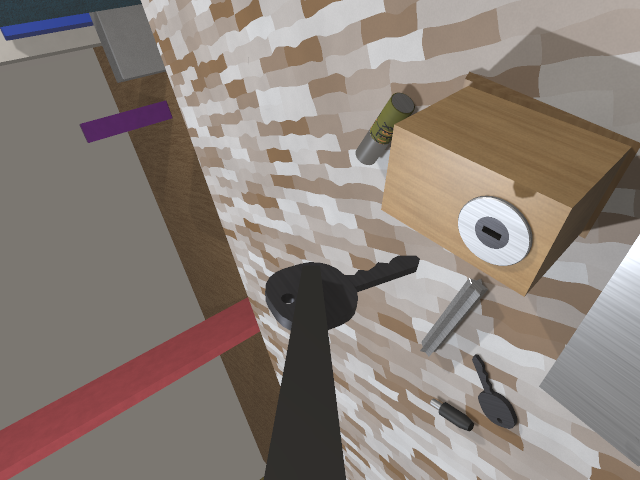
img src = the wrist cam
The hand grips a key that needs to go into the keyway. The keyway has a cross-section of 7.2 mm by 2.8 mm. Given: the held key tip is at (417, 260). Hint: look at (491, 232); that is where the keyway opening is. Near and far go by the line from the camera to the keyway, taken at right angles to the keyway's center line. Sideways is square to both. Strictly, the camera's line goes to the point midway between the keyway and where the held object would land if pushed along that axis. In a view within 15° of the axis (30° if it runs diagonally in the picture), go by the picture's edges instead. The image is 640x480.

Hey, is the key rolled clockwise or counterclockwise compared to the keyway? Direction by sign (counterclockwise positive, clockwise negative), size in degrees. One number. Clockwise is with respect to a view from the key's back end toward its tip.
+5
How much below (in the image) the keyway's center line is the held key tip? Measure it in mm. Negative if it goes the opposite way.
-9.2
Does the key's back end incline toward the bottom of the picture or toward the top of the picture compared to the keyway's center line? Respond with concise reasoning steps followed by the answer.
Tip at (417, 260)
50 mm back along its center line: (277, 306)
If it were straight, that would be at (304, 351)
The difference has a component of 52.4 px toward the top of the picture
At about 3.69 px/mm, that's 52.4 / 3.69 = 14.2 mm
Its back end leans asin(14.2 / 50) = 16° that way, so its tip points toward the bottom of the picture
Final answer: Up
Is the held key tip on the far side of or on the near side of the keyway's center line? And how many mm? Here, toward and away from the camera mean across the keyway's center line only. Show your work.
Tip at (417, 260), keyway at (491, 232)
Gap along the axis ≈ 32.7 mm
Pushed straight in, it lands at (470, 216)
Its miss has a component of 3.3 px to the far side
Scale that way ≈ 2.16 px/mm
Offset = 3.3 / 2.16 = 1.5 mm
Final answer: 1.5 mm to the far side
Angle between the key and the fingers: 60 deg
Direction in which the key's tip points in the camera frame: [0.87, -0.24, 0.44]
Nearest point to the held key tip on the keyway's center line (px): (439, 279)
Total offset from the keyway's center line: 9.3 mm
